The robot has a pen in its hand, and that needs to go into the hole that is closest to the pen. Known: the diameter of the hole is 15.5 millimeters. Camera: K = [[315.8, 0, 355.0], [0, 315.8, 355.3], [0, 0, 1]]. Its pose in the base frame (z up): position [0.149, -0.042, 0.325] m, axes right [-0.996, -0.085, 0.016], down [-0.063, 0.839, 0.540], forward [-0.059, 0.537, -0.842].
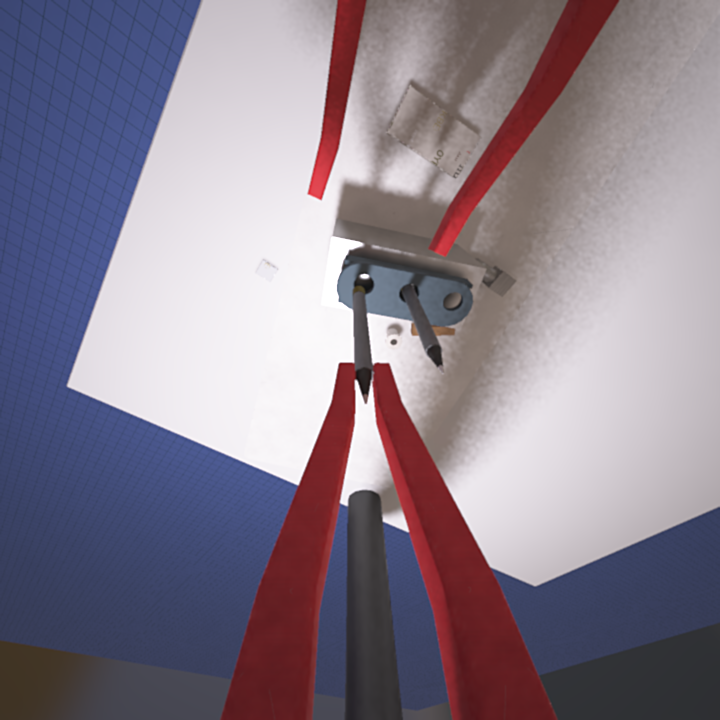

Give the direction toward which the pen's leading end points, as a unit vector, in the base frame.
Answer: [0.00, 0.00, -1.00]
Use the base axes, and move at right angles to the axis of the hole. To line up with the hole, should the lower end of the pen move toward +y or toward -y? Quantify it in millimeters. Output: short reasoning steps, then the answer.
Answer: Move to the right ≈ 4.3 mm, along [-0.98, -0.18, 0.00]
Move away from the viewer ≈ -2.0 mm, along [-0.18, 0.98, 0.00]
y: 4.3 × -0.18 + -2.0 × 0.98 = -2.7 mm
So: -y, 2.7 mm
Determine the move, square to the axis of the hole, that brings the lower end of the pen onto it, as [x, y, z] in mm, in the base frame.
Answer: [-3.9, -2.7, 0.0]
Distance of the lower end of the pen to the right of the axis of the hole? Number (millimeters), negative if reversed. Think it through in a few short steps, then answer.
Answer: Leading end at (358, 291), hole at (363, 285)
Gap along the axis ≈ 6.4 mm
Pushed straight in, it lands at (358, 288)
Its miss has a component of 5.9 px to the left
Scale that way ≈ 1.35 px/mm
Offset = 5.9 / 1.35 = 4.4 mm
So: -4.4
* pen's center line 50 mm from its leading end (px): (360, 322)
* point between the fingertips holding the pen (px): (363, 375)
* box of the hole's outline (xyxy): [353, 274, 374, 294]
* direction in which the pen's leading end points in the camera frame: [-0.02, -0.54, 0.84]
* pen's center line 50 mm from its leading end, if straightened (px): (360, 322)
